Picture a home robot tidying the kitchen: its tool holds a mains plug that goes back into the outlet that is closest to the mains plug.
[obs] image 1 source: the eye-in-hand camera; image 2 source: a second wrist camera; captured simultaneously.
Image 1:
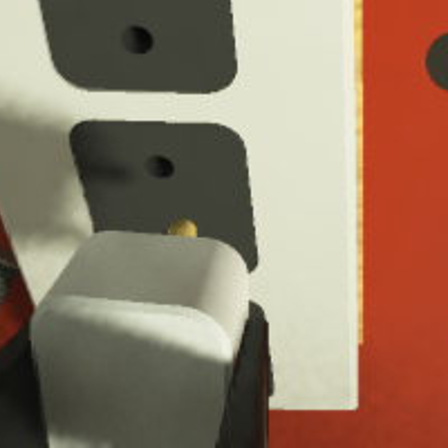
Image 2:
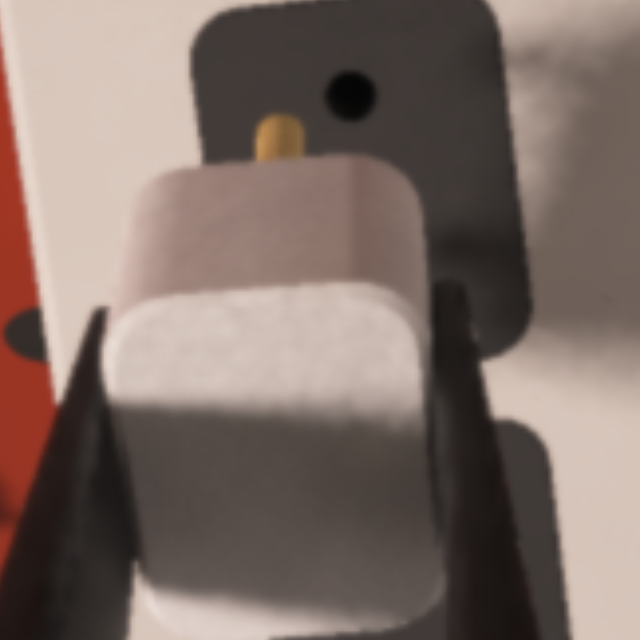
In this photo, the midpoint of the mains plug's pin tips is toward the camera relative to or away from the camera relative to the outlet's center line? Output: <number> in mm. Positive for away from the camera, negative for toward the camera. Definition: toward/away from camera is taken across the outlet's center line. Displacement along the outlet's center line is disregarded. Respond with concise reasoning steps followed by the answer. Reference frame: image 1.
Tip at (185, 280), outlet at (166, 204)
Gap along the axis ≈ 18.5 mm
Pushed straight in, it lands at (200, 206)
Its miss has a component of 6.8 px toward the camera
Scale that way ≈ 3.72 px/mm
Offset = 6.8 / 3.72 = 1.8 mm
Answer: -1.8

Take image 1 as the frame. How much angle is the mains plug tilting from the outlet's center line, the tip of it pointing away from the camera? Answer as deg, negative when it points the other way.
21

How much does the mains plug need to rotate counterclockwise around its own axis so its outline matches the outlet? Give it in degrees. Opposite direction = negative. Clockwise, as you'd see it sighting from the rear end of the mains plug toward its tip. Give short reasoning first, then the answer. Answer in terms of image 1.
Across its tip, its midline runs from (173, 279) to (197, 281)
Matched to the outlet, that would run from (173, 279) to (197, 280)
So it's rolled about 2° clockwise
Answer: 2

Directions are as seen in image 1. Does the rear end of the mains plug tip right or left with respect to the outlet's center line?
Left
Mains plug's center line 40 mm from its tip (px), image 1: (134, 415)
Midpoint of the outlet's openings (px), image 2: (362, 186)
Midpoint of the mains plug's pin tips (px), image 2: (291, 219)
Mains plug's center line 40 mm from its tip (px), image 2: (281, 470)
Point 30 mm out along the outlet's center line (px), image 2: (356, 229)
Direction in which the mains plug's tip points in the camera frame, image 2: [-0.05, -0.50, 0.86]
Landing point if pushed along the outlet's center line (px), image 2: (300, 193)
